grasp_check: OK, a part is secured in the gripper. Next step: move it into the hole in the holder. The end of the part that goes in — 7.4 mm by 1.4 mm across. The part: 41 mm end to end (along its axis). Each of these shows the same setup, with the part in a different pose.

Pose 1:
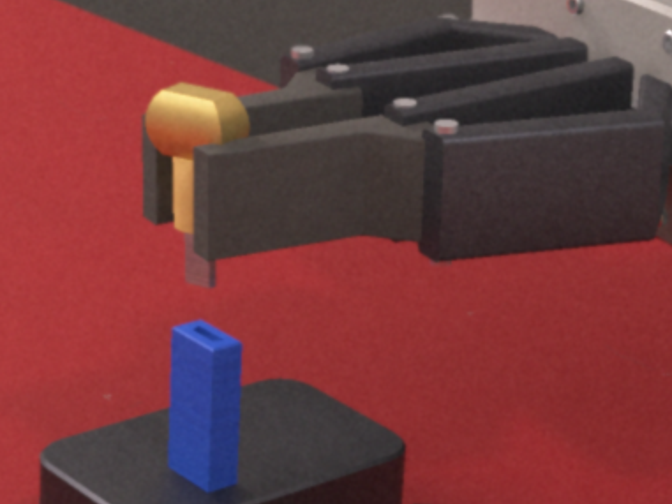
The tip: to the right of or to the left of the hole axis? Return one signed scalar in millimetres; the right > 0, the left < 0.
-2
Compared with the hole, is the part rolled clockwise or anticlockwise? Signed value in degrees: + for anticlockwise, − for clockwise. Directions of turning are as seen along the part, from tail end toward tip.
17
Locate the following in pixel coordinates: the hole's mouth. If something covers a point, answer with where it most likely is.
(206, 334)
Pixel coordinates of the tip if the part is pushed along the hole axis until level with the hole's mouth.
(198, 326)
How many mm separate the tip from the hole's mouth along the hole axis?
9 mm

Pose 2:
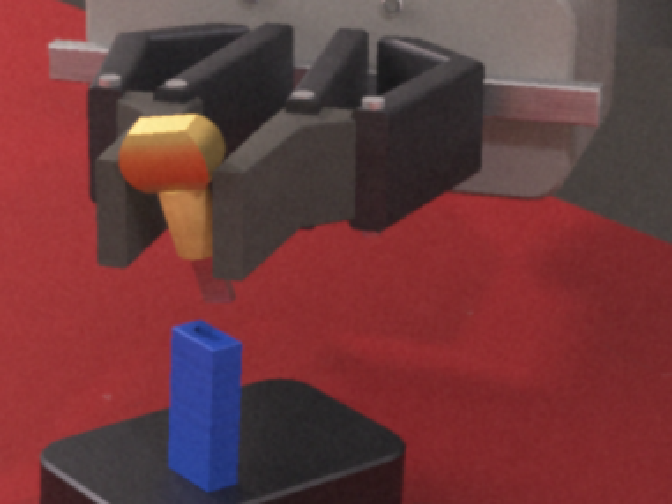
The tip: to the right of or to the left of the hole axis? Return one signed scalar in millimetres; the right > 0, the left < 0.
2
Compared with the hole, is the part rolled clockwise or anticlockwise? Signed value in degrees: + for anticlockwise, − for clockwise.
30
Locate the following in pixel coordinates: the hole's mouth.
(206, 334)
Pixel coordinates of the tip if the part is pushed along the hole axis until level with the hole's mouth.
(217, 338)
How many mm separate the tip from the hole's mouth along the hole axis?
8 mm

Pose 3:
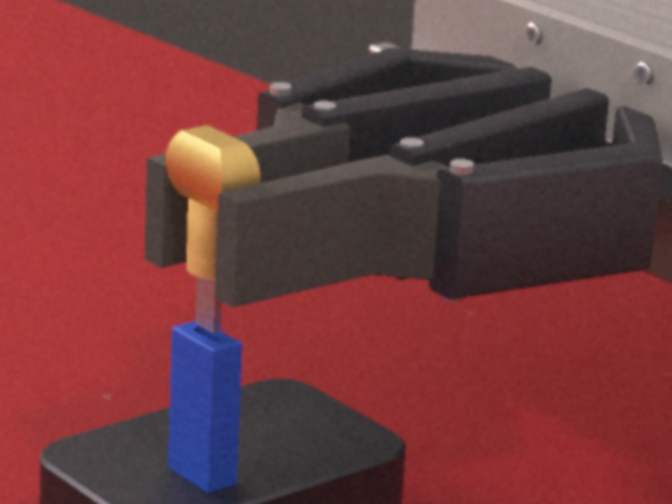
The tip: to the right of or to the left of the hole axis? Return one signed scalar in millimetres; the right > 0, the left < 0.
0
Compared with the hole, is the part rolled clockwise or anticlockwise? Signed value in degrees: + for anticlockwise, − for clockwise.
0
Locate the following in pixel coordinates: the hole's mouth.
(206, 334)
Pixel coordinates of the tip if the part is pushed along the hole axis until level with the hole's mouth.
(206, 334)
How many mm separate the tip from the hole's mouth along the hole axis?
1 mm

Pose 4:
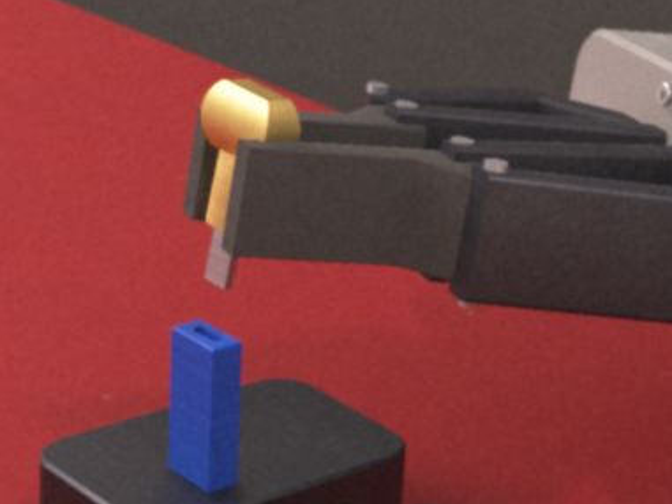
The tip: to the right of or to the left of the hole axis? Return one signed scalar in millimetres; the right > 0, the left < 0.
2
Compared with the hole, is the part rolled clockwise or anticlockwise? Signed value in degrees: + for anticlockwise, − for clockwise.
5
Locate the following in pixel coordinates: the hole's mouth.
(206, 334)
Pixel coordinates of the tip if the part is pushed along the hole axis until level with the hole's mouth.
(214, 338)
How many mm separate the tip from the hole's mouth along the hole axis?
12 mm

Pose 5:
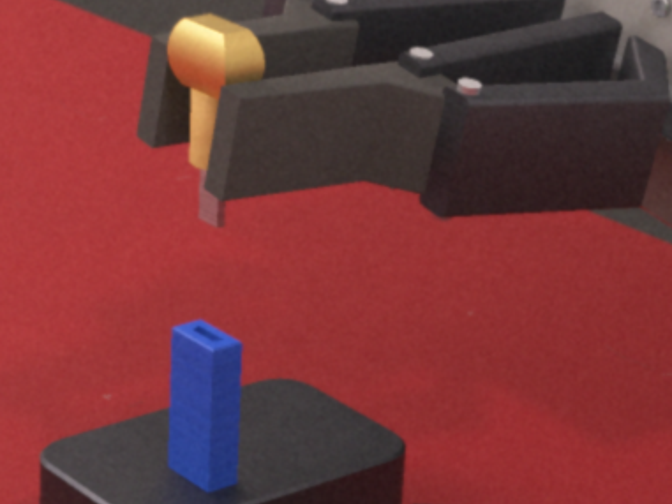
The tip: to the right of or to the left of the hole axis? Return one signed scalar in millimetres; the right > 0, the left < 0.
0
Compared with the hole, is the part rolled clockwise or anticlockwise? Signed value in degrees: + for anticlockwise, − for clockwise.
0
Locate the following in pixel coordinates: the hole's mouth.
(206, 334)
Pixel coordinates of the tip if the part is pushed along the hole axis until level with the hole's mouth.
(207, 334)
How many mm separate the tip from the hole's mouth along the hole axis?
24 mm

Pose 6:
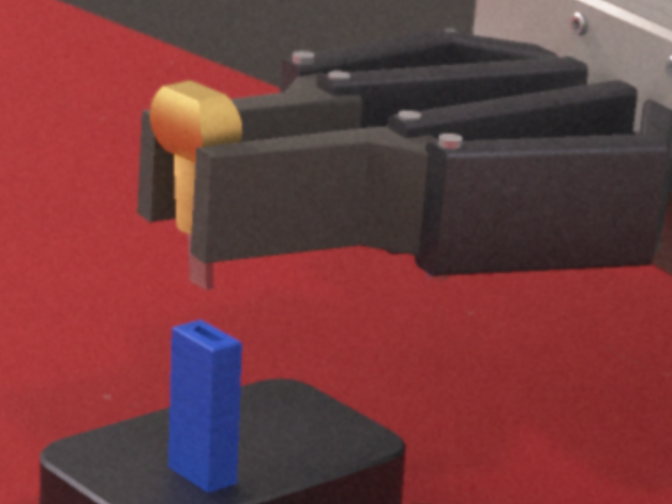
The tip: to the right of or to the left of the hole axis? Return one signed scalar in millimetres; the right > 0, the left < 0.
-2
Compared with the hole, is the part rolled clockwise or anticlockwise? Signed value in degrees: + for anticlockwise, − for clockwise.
-3
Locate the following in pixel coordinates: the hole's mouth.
(206, 334)
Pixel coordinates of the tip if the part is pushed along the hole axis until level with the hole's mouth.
(199, 331)
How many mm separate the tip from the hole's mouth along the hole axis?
10 mm

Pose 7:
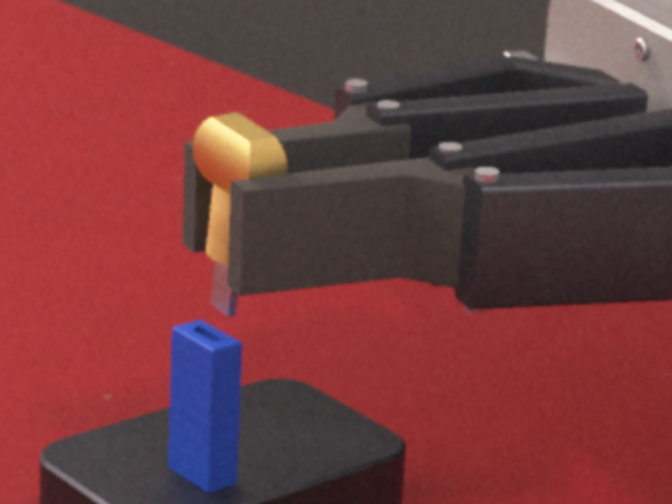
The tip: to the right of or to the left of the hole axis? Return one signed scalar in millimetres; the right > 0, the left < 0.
3
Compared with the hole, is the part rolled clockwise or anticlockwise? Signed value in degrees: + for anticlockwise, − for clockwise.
-1
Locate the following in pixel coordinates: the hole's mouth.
(206, 334)
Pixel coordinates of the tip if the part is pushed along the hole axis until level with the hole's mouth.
(221, 326)
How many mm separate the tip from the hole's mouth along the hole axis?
4 mm

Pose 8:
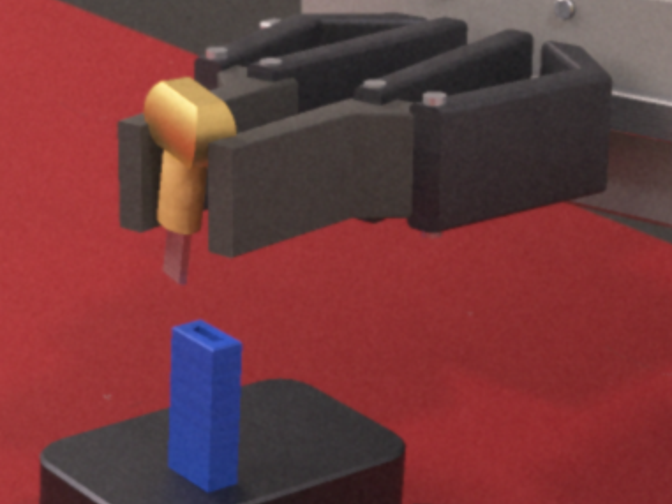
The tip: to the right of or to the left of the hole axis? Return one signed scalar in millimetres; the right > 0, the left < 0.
-7
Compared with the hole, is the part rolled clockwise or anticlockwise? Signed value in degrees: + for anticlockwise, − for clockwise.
-4
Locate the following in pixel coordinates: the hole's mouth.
(206, 334)
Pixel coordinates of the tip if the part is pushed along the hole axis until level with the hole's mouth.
(172, 331)
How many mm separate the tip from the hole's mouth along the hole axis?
12 mm
